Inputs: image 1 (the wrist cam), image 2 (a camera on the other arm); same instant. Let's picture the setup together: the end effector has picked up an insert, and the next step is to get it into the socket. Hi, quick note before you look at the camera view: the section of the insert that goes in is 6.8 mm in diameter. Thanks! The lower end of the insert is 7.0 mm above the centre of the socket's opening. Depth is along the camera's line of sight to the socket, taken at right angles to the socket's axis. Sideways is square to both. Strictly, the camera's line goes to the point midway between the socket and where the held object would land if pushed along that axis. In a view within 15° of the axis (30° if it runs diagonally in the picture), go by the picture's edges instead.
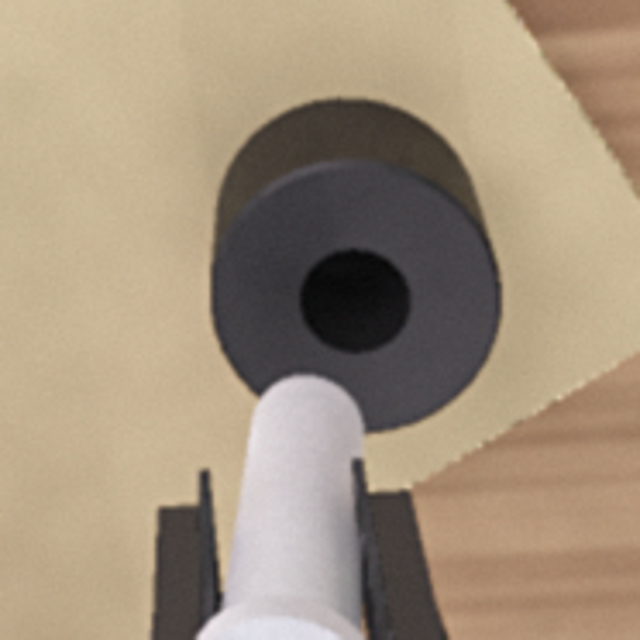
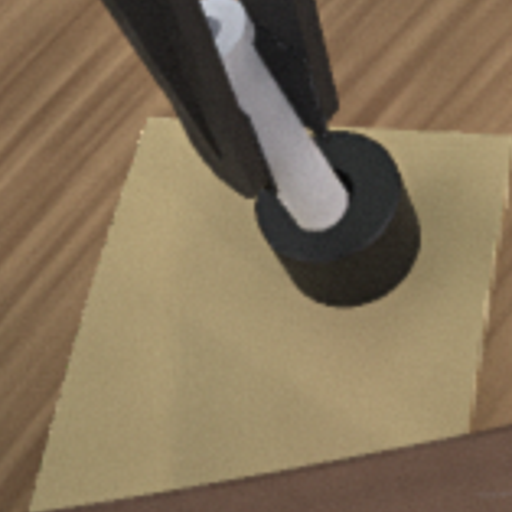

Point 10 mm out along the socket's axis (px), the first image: [362, 373]

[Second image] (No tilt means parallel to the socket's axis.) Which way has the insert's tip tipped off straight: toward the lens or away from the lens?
Toward the lens, by 4°.

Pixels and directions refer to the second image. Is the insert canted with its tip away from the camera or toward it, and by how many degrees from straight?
Tip toward the camera, 4°
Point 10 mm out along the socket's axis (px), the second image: [304, 149]

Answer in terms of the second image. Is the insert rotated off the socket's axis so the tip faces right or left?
Right
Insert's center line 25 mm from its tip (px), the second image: [231, 75]
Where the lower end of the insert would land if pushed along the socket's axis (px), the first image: [305, 377]
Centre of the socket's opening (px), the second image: [326, 192]
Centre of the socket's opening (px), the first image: [355, 301]
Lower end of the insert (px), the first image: [307, 430]
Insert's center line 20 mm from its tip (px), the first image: [293, 587]

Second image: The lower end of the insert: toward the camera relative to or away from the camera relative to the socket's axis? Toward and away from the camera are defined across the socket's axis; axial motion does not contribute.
Toward

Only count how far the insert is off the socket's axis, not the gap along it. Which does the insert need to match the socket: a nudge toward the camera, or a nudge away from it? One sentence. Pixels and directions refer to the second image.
It needs a nudge away from the camera.
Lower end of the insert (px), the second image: [320, 205]
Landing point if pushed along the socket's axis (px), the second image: [335, 234]
